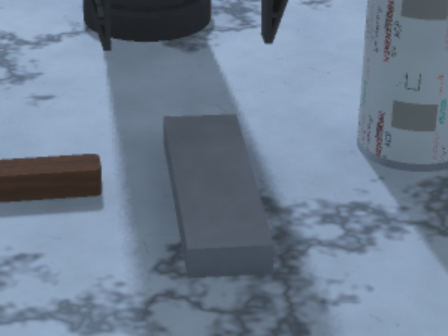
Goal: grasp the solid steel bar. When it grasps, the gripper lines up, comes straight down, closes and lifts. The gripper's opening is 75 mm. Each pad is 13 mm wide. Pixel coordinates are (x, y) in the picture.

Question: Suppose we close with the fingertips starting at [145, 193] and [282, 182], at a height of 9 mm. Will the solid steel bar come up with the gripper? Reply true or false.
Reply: true
